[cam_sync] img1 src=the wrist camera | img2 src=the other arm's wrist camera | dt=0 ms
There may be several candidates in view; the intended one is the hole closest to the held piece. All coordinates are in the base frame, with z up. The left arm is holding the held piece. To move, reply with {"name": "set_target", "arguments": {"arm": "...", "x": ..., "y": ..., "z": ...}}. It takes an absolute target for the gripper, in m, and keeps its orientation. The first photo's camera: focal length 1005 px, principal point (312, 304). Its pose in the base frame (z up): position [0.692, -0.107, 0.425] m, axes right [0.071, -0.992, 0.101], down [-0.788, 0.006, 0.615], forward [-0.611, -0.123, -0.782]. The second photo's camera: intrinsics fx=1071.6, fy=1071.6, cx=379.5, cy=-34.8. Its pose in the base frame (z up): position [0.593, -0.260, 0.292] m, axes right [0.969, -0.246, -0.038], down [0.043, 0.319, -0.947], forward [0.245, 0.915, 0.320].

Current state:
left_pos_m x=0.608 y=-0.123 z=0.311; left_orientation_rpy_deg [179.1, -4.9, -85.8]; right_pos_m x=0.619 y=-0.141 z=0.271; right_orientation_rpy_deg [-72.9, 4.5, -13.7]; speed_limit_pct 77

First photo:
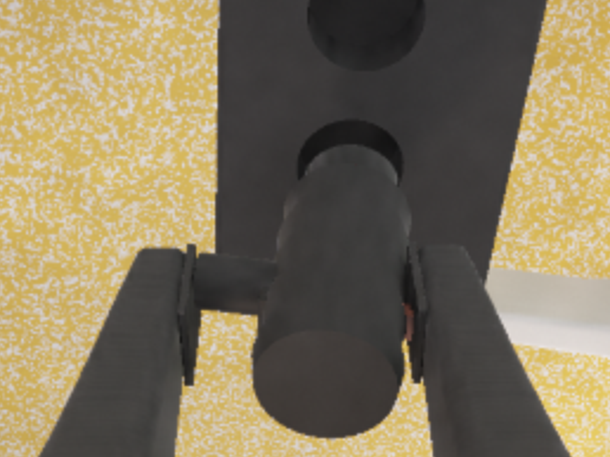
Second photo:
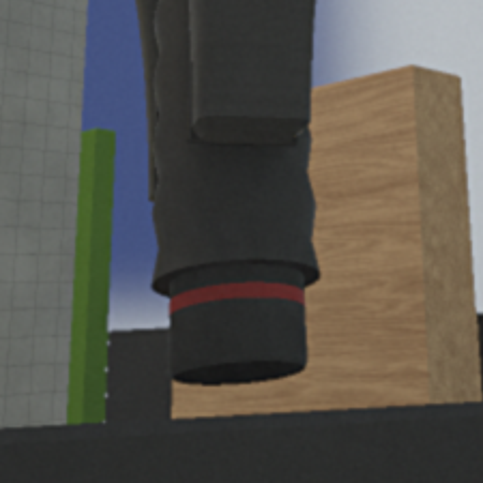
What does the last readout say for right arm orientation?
[-72.9, 4.5, -13.7]
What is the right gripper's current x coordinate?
0.619
